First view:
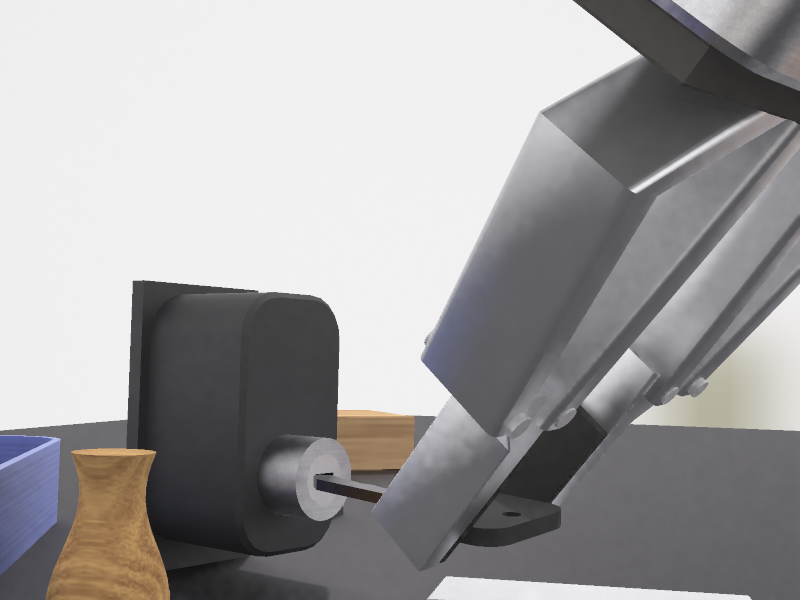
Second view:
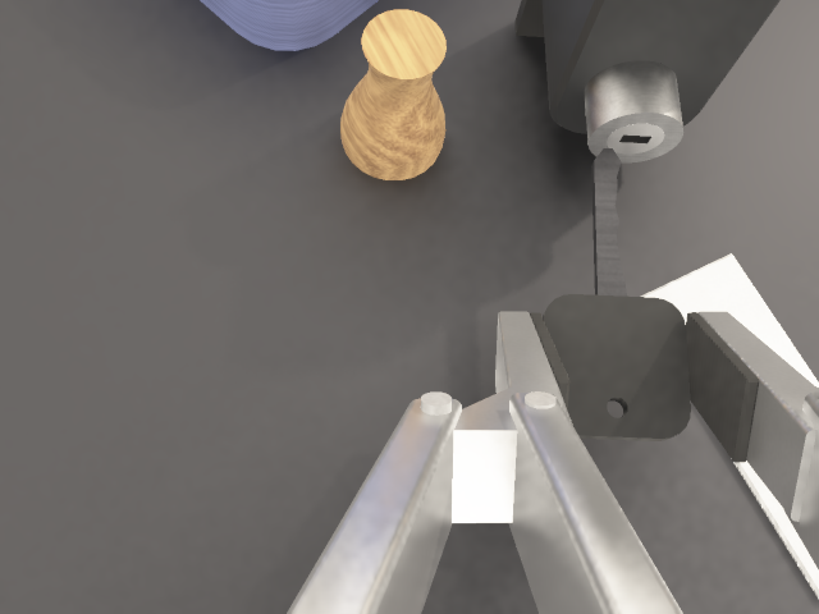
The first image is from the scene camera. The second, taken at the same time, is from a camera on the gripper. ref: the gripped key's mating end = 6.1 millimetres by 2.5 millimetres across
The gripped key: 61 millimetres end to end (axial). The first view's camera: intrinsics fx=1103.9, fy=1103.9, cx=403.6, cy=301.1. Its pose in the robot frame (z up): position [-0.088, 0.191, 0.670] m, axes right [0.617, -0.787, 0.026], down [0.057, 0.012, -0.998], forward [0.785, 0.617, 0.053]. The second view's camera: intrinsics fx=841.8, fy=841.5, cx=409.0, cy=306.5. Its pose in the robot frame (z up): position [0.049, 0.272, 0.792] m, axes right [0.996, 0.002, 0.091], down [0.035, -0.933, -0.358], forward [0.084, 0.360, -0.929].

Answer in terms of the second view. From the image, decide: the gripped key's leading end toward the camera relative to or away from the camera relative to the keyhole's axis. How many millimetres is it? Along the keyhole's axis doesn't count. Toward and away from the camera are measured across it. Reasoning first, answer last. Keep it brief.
The second view: tip at (606, 151), keyhole at (635, 139)
The first view: tip at (316, 480), keyhole at (324, 479)
Let g be the gap along the axis, d the offset away from the second view's camera, and s the offset to the right in the second view
s ≈ -6.1 mm
In the second view it looks 1.6 mm out along the axis: 0.86 g + 0.52 d + 0.01 s = 1.6
In the first view it looks 0.5 mm across the axis (down is positive): 0.87 d - 0.5 s = 0.5
Solving: g = 3.7 mm, d = -2.9 mm
Final answer: toward, 2.9 mm

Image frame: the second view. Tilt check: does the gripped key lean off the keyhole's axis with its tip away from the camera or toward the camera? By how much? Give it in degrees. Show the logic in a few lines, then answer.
Tip at (606, 151)
50 mm back along its center line: (614, 382)
If it were straight, that would be at (628, 378)
The difference has a component of 3.4 px away from the camera
At about 1.42 px/mm, that's 3.4 / 1.42 = 2.4 mm
Its rear end leans asin(2.4 / 50) = 3° that way, so its tip points toward the camera
Final answer: toward, 3 deg

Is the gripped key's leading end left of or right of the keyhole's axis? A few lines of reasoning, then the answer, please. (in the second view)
Tip at (606, 151), keyhole at (635, 139)
Gap along the axis ≈ 3.6 mm
Pushed straight in, it lands at (605, 136)
Its miss has a component of 29.6 px left
Scale that way ≈ 4.85 px/mm
Offset = 29.6 / 4.85 = 6.1 mm
Final answer: left

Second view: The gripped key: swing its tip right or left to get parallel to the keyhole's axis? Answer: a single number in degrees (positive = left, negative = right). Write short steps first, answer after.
Tip at (606, 151)
50 mm back along its center line: (614, 382)
If it were straight, that would be at (628, 378)
The difference has a component of 14.6 px left
At about 5.36 px/mm, that's 14.6 / 5.36 = 2.7 mm
Its rear end leans asin(2.7 / 50) = 3° that way, so its tip points right
Final answer: 3

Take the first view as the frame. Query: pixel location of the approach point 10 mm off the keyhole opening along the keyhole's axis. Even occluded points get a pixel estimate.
(355, 482)

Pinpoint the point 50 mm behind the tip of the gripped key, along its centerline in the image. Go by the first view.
(490, 518)

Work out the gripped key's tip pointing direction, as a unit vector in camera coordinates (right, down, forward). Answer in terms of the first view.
[-0.76, -0.05, 0.65]

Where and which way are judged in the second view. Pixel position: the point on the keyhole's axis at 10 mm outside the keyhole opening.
(639, 180)

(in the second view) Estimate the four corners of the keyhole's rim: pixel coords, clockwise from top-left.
(623, 134), (652, 136), (647, 143), (618, 141)

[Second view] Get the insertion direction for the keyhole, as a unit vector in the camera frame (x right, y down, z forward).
[0.00, -0.93, 0.36]

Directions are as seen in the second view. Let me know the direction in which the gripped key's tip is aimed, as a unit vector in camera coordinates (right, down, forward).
[0.04, -0.95, 0.30]

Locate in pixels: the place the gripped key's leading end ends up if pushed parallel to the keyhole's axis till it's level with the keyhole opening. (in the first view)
(305, 479)

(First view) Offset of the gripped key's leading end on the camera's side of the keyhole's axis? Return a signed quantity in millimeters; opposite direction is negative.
6.7
